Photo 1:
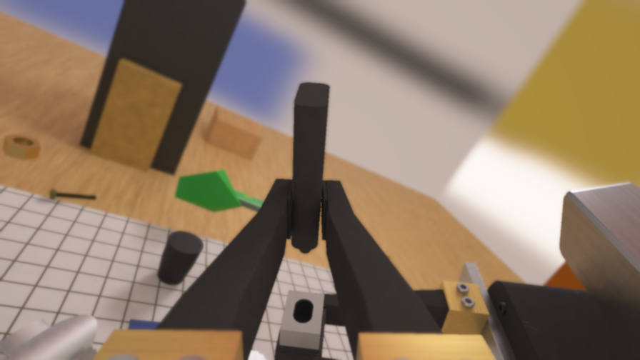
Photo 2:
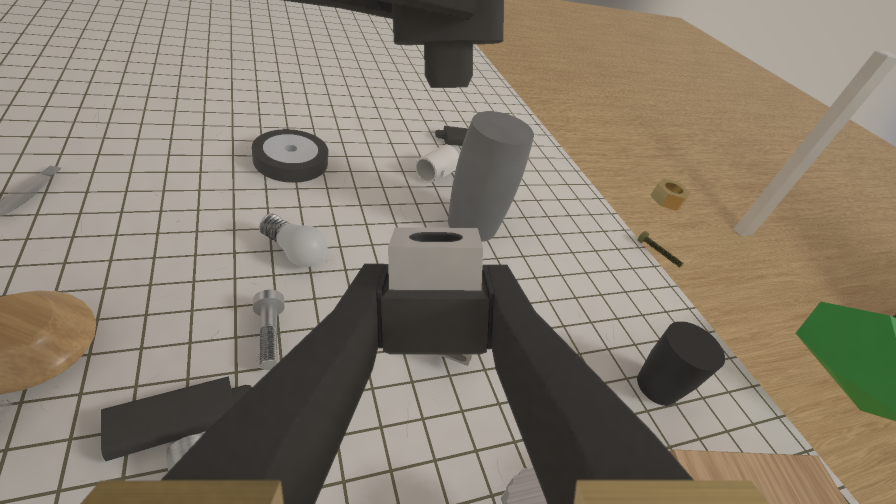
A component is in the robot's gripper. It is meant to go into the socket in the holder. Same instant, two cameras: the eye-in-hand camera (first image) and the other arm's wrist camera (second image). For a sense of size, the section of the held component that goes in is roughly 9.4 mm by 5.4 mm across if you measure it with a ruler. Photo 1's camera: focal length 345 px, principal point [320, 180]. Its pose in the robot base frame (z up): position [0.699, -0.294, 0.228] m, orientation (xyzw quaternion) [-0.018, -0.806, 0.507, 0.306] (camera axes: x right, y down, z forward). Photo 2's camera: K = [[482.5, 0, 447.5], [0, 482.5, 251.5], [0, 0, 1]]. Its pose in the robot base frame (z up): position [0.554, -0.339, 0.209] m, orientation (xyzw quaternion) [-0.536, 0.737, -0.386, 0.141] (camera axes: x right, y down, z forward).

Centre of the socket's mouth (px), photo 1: [303, 310]
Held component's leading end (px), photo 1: [305, 246]
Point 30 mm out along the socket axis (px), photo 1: [306, 251]
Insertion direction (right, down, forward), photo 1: [-0.06, 0.87, 0.50]
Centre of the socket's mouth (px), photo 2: [435, 236]
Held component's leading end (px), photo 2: [449, 87]
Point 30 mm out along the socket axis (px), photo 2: [436, 88]
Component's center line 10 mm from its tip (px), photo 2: [448, 31]
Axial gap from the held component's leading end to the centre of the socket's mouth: 30 mm
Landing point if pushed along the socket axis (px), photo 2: [447, 236]
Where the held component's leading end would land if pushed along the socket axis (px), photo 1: [302, 305]
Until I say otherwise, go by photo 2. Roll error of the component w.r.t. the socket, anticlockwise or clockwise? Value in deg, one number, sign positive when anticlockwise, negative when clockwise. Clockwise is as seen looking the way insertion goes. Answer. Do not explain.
+2.7
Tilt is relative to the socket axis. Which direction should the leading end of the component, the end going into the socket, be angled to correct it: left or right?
left
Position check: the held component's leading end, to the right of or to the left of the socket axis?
Right
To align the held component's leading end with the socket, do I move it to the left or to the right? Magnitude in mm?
Left, 2 mm
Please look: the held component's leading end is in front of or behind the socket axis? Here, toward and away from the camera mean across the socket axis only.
Behind
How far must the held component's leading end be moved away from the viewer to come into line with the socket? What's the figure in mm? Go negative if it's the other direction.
-1
